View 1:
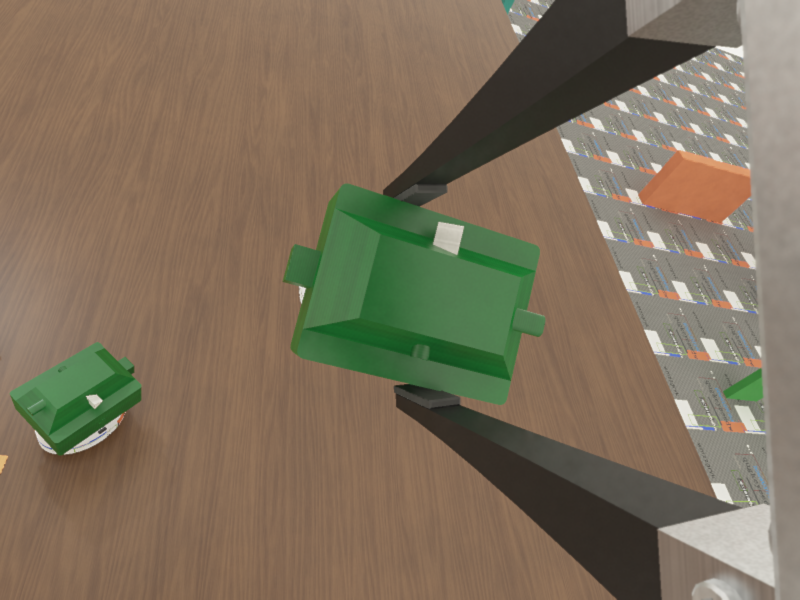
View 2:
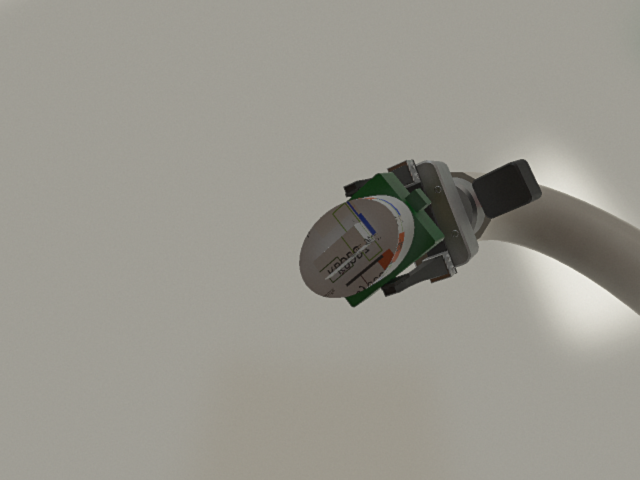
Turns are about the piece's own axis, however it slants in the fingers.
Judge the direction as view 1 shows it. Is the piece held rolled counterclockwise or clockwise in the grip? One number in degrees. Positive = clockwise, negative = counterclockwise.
+18.4

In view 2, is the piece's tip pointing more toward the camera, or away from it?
Toward

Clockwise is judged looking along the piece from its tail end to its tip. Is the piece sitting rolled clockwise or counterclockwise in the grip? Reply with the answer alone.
Clockwise

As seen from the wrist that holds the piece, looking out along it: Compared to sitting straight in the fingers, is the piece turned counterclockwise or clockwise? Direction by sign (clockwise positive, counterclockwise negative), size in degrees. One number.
+18.4

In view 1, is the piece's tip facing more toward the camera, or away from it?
Away
